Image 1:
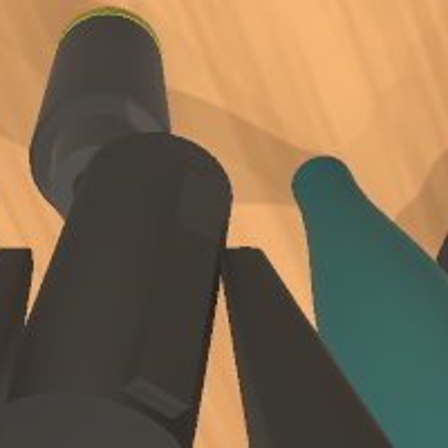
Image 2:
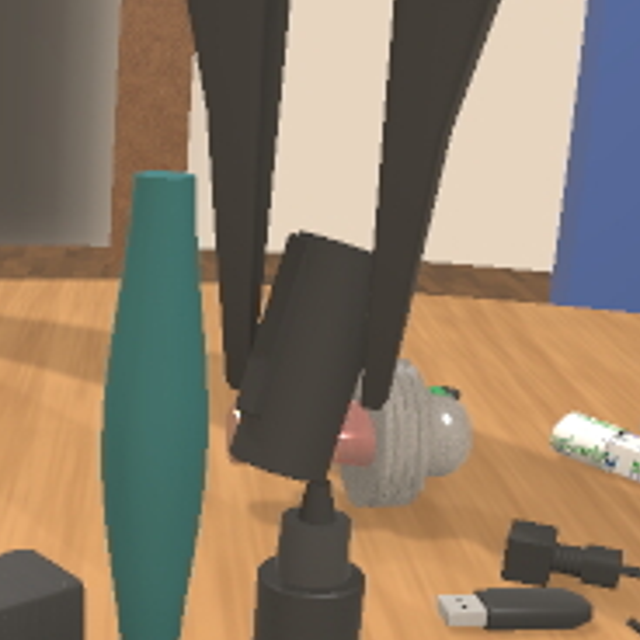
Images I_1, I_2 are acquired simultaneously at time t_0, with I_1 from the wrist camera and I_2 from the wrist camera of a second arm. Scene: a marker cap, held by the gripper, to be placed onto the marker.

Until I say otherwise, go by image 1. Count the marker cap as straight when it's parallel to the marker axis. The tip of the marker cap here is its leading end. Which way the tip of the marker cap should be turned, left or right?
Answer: It should be turned to the left.
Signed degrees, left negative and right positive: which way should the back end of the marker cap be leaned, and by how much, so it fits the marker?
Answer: +10°
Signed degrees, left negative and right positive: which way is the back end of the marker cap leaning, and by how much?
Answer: -10°
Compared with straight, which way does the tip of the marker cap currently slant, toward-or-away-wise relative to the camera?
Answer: Toward the camera
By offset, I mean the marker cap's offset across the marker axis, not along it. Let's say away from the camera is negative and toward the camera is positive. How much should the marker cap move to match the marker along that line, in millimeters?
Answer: -4 mm
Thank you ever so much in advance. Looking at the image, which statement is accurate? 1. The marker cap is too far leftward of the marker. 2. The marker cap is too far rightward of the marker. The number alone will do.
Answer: 2
